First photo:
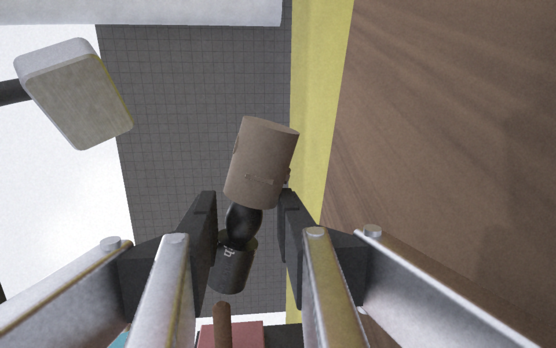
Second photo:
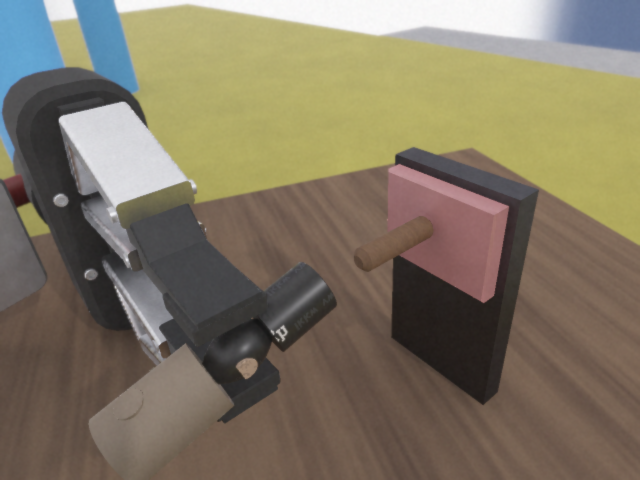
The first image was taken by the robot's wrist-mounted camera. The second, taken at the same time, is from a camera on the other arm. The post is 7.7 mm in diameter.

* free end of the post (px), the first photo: (221, 303)
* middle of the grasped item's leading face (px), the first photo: (225, 280)
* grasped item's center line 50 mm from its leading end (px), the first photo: (259, 165)
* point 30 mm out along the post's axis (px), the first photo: (217, 239)
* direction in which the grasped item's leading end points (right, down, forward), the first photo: [-0.29, 0.92, 0.26]
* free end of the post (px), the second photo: (358, 262)
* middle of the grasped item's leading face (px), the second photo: (318, 284)
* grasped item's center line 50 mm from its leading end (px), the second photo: (169, 407)
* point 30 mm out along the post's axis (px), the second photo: (272, 308)
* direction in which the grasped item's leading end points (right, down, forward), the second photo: [0.75, -0.59, 0.30]
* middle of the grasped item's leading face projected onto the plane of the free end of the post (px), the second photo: (352, 265)
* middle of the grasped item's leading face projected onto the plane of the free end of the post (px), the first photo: (227, 308)
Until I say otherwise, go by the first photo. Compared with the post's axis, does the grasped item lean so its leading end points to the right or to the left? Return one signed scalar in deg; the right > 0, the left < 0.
-17
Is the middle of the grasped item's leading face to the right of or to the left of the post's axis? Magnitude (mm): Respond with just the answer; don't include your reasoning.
right, 2.3 mm
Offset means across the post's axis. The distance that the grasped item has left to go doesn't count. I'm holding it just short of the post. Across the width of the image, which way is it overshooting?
To the right.
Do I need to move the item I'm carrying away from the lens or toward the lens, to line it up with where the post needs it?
I need to move it away from the lens.
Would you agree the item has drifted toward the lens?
Yes
